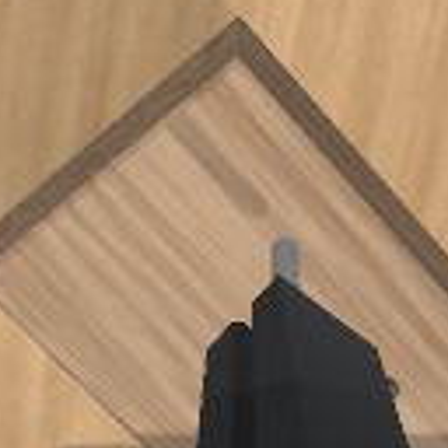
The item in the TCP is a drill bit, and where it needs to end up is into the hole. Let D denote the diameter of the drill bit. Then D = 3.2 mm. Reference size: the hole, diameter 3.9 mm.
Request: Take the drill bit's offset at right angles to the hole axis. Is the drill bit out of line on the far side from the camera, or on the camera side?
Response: On the camera side, 22.8 mm.

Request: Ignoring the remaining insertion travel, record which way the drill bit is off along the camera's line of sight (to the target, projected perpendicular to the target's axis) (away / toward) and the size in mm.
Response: Toward, 22.8 mm

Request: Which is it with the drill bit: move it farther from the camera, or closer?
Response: Move it farther from the camera, 22.8 mm.

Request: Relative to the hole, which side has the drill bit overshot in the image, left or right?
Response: Left

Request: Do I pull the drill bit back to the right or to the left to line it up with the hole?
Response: right

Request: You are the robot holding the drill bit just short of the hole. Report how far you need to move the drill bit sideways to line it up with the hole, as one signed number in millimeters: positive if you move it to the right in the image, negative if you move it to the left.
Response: +10.5 mm

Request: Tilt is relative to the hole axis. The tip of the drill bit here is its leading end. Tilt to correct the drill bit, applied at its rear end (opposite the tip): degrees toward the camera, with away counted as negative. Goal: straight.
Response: -5°

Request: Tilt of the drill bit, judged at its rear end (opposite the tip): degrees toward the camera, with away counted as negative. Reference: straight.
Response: 5°
